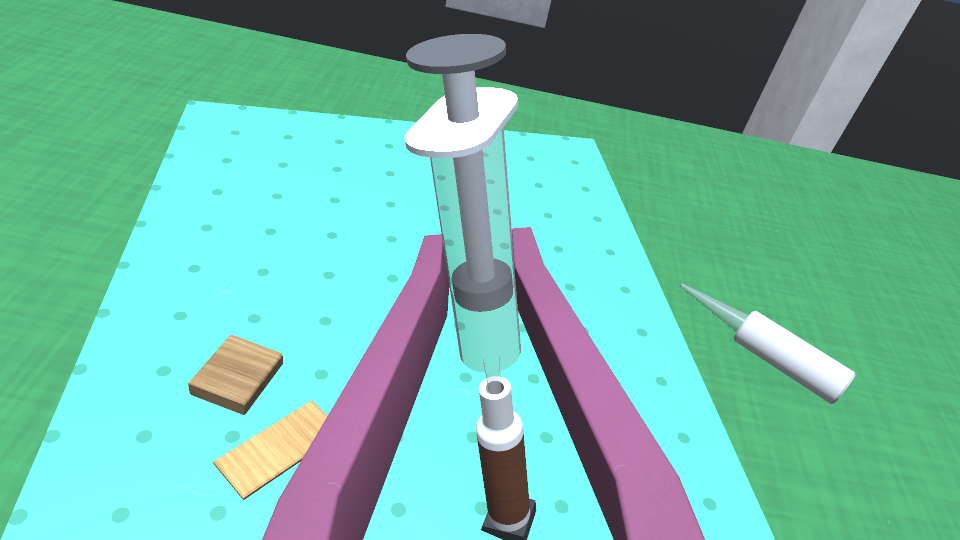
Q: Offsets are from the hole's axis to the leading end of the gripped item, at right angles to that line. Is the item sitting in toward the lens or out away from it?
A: in

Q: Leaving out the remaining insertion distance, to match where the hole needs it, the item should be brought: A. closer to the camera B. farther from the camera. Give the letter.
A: B

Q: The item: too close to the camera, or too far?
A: Too close
